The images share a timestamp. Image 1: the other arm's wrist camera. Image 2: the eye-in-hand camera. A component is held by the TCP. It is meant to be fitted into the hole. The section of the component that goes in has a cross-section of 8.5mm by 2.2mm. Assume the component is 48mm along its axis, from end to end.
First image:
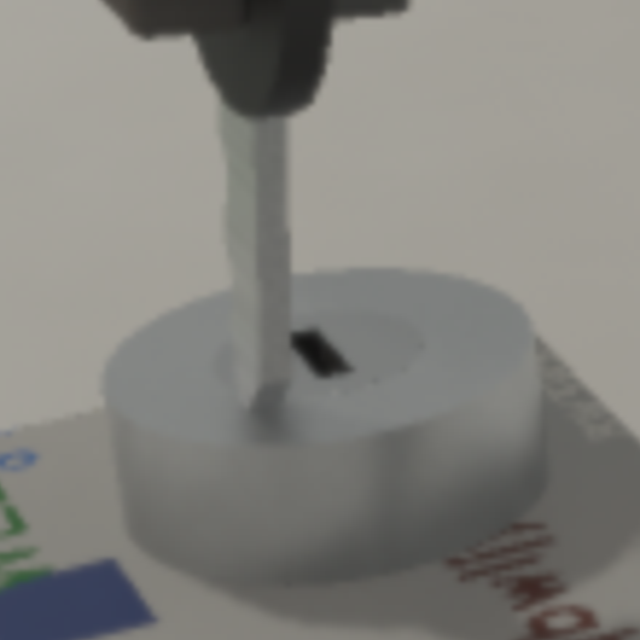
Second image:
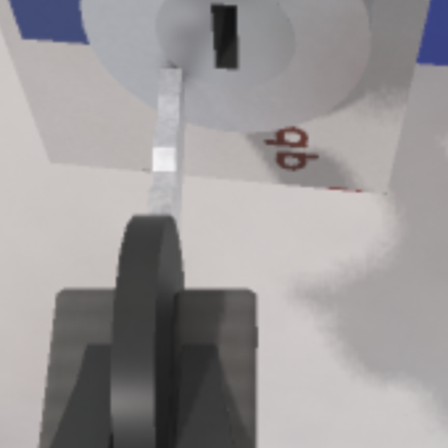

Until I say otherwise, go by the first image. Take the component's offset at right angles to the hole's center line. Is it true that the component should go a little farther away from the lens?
Yes

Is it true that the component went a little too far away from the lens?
No

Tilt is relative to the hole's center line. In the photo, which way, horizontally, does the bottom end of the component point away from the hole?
Left

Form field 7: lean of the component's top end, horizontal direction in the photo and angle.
Right, 6.3°

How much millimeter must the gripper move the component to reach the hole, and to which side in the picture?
4.4 mm to the right

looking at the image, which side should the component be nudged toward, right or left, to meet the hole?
right

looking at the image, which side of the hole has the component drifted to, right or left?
left
